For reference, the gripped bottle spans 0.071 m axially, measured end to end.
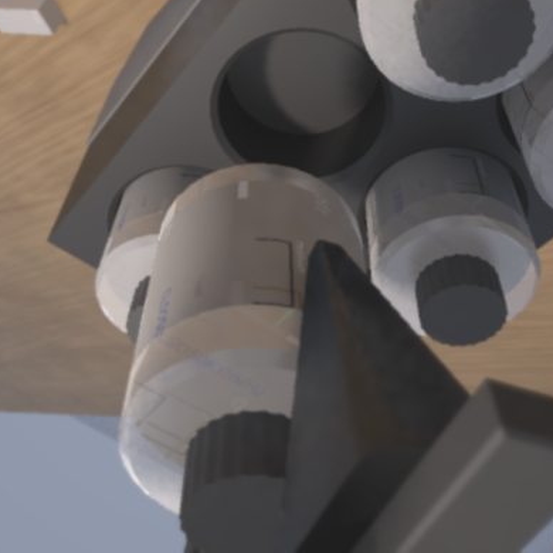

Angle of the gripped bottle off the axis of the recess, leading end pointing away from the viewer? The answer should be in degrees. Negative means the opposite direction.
4
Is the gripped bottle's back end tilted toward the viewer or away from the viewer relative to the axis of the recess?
Toward
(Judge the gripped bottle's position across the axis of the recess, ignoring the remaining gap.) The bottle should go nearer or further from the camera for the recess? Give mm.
Nearer, 4.3 mm.
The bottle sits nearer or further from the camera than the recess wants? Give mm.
Further, 4.3 mm.
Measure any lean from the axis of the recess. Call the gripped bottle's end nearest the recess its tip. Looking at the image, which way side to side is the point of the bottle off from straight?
Left
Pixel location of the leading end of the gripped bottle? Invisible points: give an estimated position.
x=260, y=245
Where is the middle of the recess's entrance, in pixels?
x=301, y=114
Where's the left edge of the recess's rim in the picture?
x=216, y=108
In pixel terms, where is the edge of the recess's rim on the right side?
x=385, y=119
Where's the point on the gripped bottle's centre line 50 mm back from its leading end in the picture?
x=256, y=415
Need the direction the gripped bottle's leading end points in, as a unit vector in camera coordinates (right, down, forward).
[0.00, -0.56, 0.83]
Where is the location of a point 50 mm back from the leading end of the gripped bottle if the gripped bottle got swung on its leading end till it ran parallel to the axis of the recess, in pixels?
x=243, y=426
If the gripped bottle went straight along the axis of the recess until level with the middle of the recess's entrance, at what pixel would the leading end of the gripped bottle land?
x=271, y=125
